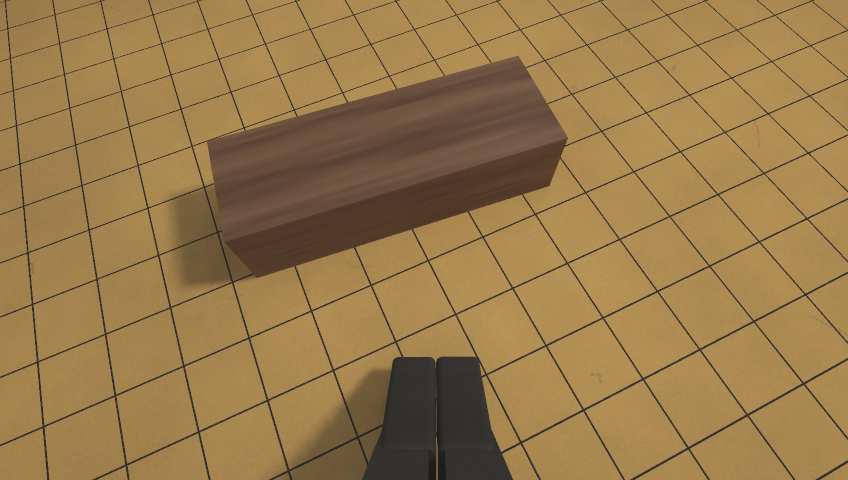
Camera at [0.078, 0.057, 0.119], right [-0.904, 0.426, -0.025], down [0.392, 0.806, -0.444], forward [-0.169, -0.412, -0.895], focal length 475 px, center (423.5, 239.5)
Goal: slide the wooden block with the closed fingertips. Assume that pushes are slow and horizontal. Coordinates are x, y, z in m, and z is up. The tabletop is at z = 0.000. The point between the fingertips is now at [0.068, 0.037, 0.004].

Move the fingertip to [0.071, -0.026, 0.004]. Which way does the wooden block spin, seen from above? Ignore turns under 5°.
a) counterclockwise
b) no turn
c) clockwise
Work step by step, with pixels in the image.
The push goes from [435, 374] to [331, 176].
In the image, it goes mostly up.
The center of mass is at [389, 165]. Projected to the push's height, it's at [391, 179].
The push's line passes left of the center of mass.
Pushing up, left of the center of mass, turns it clockwise.
Answer: c
